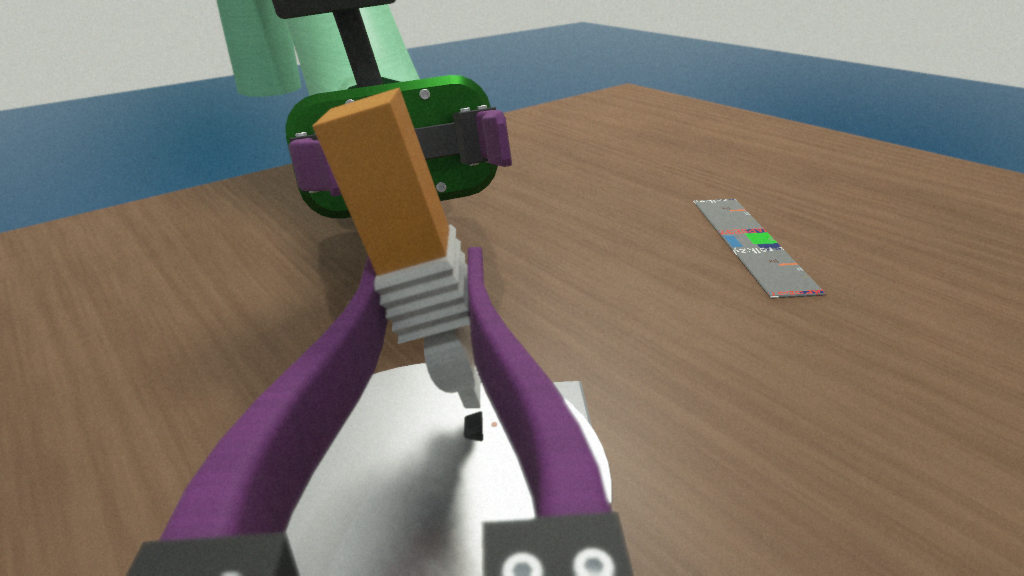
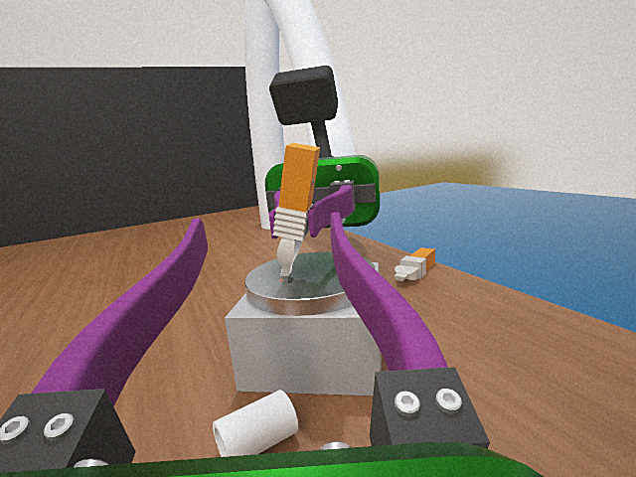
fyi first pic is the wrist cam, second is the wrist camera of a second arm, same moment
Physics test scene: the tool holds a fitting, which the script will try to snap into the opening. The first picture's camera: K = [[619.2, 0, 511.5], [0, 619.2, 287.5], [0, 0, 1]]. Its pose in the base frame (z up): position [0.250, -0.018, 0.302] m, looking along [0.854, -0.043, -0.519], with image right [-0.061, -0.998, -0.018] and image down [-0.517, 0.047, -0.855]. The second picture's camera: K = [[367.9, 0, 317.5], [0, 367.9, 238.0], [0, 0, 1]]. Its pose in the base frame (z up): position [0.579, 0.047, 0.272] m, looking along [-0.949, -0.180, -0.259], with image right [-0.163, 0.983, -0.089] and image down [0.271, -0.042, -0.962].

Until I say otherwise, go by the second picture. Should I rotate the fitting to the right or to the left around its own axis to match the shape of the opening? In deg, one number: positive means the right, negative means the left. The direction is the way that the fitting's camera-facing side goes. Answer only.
0
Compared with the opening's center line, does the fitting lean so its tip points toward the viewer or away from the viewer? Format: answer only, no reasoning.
away
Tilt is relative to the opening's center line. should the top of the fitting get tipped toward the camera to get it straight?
no
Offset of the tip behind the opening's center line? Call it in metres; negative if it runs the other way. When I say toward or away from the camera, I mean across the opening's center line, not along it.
-0.0034
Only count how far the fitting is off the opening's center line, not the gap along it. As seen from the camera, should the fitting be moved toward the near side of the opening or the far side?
far
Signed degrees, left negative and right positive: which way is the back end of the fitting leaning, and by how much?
+13°
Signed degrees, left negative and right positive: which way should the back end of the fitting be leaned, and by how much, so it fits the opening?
-13°
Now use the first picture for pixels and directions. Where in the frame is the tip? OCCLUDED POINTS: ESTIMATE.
(472, 397)
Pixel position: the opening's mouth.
(473, 426)
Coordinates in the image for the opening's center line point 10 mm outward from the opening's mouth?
(471, 396)
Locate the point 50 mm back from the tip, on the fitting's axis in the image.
(404, 224)
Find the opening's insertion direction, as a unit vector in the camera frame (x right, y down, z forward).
[0.02, 0.85, 0.52]
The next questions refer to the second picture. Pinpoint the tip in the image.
(286, 272)
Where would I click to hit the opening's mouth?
(289, 280)
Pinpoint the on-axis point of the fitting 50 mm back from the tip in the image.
(297, 194)
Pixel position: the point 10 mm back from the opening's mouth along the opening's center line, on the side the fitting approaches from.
(287, 265)
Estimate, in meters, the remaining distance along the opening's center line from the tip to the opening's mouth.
0.0065 m
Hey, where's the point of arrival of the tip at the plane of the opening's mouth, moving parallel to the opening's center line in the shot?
(287, 282)
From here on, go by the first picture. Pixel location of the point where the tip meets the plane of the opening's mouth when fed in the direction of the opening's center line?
(474, 416)
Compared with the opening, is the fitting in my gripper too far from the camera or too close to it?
It's too far from the camera.
